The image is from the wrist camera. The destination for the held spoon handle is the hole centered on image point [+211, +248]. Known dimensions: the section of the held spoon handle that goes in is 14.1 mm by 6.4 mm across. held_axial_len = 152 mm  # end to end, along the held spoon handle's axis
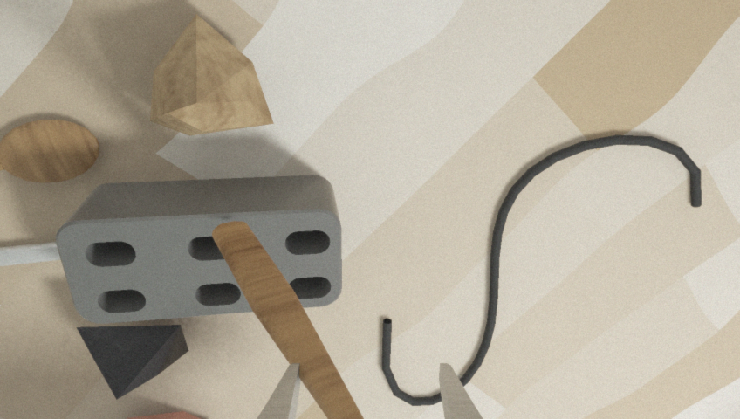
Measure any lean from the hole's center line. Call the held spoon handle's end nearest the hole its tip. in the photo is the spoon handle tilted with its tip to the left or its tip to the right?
left
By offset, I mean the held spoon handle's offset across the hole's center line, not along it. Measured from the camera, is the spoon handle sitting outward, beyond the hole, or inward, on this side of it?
Inward
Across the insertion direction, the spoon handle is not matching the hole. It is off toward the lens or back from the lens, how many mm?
Toward the lens, 14.3 mm.
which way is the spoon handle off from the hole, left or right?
right
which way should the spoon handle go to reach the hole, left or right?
left
